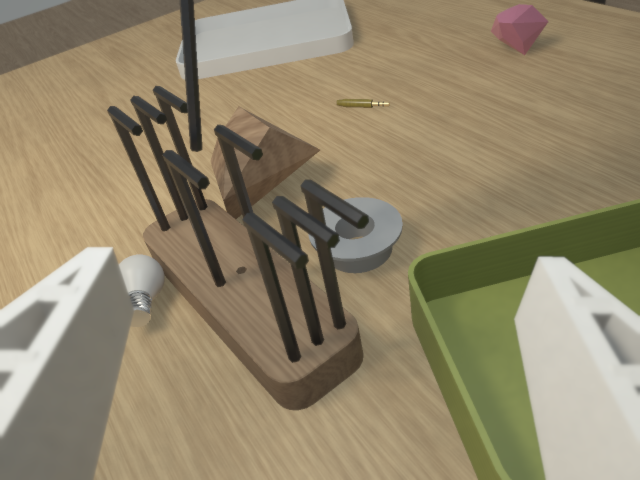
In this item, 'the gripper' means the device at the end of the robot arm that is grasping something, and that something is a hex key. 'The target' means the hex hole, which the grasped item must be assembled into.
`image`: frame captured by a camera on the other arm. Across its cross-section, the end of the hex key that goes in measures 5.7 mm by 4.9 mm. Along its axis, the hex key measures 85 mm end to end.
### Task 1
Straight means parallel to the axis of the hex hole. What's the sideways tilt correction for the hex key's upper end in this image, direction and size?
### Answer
Left, 15°

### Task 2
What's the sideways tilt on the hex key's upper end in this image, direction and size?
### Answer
Right, 15°

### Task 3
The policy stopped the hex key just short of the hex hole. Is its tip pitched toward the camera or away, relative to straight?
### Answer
Its tip is pitched toward the camera.

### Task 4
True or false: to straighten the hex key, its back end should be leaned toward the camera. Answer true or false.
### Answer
true

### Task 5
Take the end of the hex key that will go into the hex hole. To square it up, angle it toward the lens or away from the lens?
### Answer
Away from the lens

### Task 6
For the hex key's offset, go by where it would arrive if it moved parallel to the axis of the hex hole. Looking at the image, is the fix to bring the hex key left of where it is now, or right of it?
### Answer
The fix is to bring it right.

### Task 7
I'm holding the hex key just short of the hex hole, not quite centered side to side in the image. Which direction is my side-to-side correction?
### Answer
Rightward.

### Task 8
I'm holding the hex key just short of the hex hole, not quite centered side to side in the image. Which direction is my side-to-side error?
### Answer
Leftward.

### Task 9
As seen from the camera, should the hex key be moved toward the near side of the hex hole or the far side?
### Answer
near
